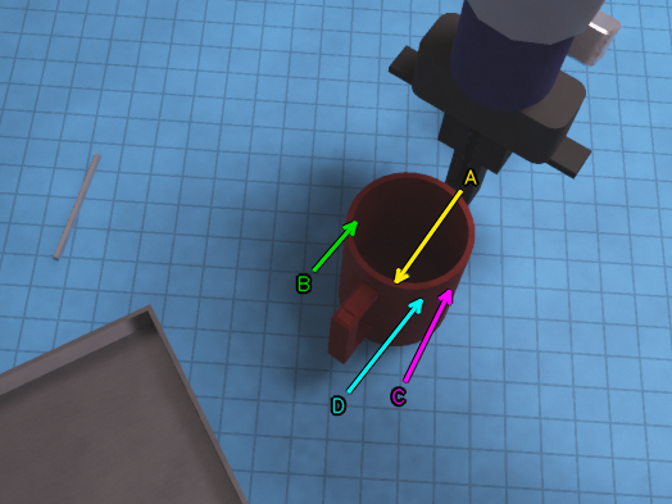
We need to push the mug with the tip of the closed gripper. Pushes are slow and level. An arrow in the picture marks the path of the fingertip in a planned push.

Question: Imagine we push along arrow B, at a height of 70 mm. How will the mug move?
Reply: It slides, and turns clockwise by about 25° (seen from above).
